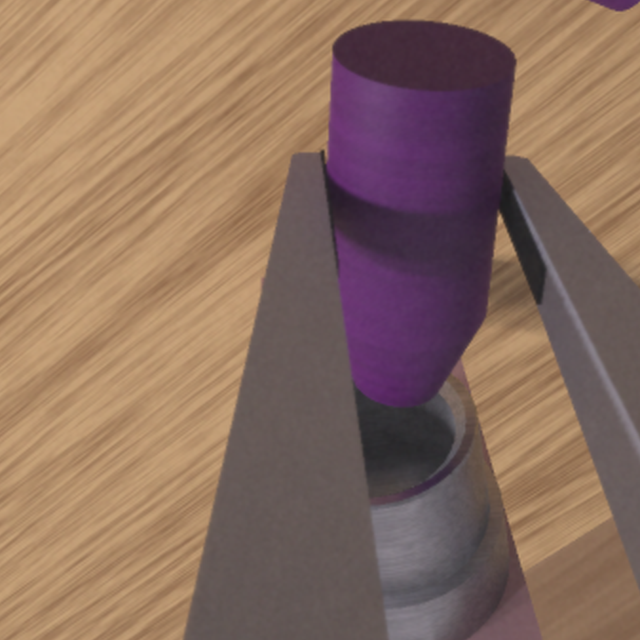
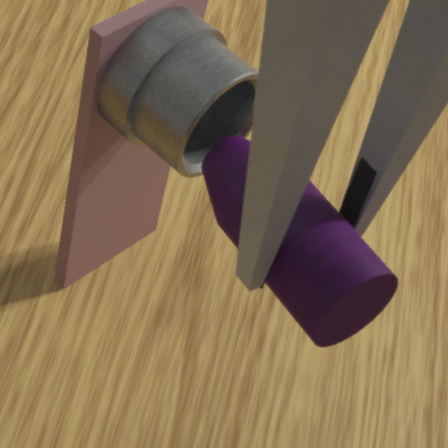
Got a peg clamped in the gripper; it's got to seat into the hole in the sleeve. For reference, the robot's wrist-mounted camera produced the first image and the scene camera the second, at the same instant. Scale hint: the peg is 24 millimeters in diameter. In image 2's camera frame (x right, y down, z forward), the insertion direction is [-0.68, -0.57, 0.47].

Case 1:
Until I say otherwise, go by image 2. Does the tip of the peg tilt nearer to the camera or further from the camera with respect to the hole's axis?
further
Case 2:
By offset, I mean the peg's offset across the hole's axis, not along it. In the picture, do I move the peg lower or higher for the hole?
Move it higher in the picture.
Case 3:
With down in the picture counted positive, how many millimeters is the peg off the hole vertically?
5.8 mm
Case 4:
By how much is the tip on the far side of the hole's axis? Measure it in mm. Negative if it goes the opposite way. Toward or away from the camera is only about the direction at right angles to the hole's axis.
-1.7
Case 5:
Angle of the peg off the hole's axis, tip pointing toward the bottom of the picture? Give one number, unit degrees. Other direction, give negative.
-9
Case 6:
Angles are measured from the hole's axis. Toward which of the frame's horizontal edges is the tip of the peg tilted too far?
Toward the top edge
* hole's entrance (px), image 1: [367, 422]
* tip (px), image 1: [396, 376]
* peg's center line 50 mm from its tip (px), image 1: [421, 73]
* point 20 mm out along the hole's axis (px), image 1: [347, 314]
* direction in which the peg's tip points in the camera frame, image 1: [-0.01, 0.92, 0.38]
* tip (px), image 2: [223, 155]
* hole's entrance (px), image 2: [224, 126]
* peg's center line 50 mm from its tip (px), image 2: [347, 301]
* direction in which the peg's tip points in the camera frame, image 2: [-0.52, -0.64, 0.56]
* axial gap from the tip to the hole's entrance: 5.6 mm
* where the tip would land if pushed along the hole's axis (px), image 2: [207, 142]
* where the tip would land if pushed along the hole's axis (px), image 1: [401, 405]
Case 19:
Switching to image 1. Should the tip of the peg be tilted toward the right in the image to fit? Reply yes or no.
yes
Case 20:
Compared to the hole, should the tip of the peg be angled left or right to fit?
Right.
